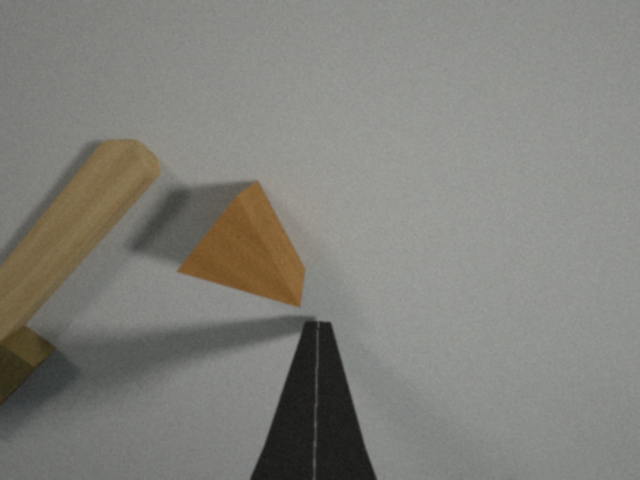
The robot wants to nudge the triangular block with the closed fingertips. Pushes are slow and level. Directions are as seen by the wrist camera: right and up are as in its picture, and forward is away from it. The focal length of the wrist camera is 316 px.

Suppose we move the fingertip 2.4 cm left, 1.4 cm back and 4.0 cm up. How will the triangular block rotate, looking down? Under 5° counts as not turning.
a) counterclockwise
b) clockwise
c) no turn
a

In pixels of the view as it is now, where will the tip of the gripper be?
[257, 236]

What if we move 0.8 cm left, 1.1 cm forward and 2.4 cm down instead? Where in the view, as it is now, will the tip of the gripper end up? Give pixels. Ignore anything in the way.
[301, 368]
